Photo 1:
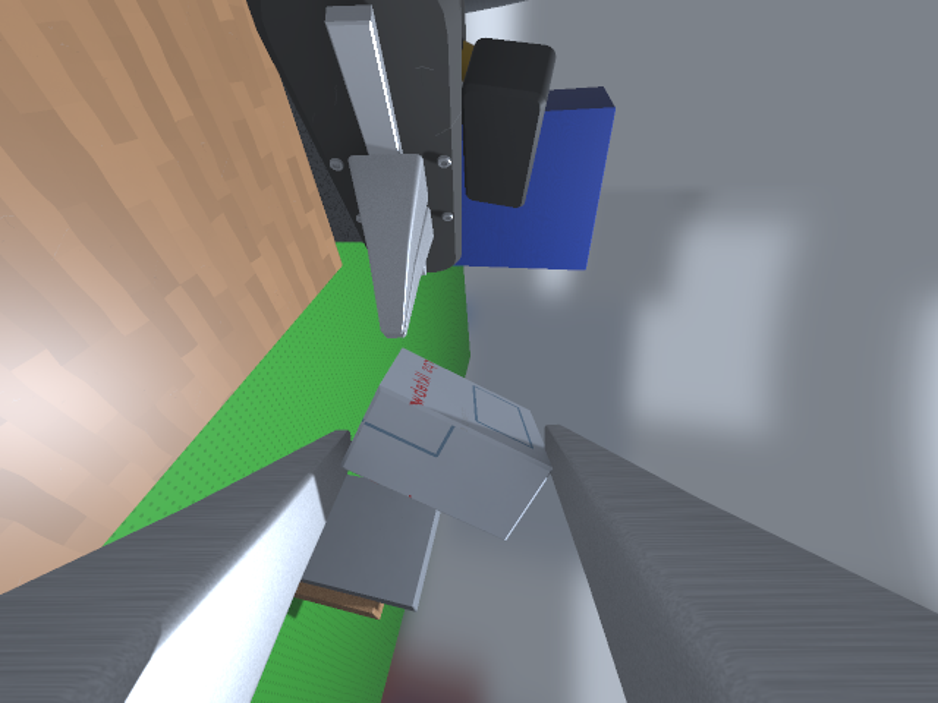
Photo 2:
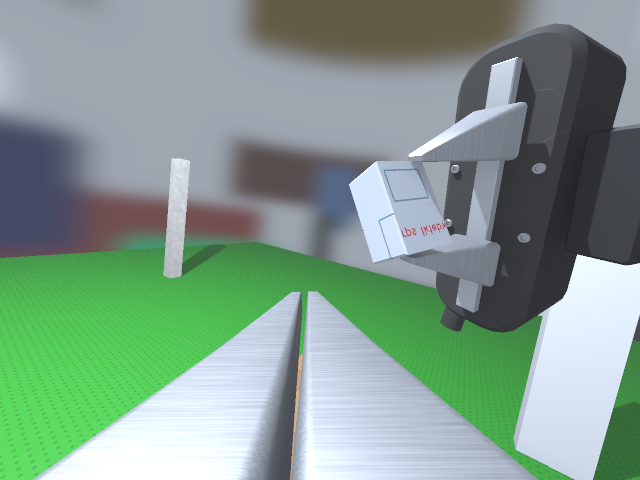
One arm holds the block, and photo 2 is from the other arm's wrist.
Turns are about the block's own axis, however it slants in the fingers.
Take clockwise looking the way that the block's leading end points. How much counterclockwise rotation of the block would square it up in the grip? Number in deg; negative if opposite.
29.4
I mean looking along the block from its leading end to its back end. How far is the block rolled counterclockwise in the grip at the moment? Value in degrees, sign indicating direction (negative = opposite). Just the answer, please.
29.4
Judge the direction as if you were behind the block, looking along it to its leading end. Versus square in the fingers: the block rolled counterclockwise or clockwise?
Clockwise
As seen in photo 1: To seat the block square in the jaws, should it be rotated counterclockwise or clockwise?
Counterclockwise
